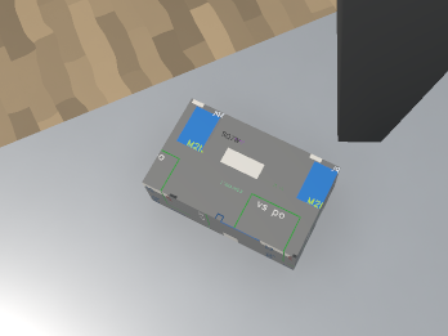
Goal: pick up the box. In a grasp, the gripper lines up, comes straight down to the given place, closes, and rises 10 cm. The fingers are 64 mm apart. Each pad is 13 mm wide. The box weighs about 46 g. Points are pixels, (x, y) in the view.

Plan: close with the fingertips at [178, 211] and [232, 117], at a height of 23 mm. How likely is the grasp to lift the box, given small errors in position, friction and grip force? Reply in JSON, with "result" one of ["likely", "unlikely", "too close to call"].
{"result": "likely"}
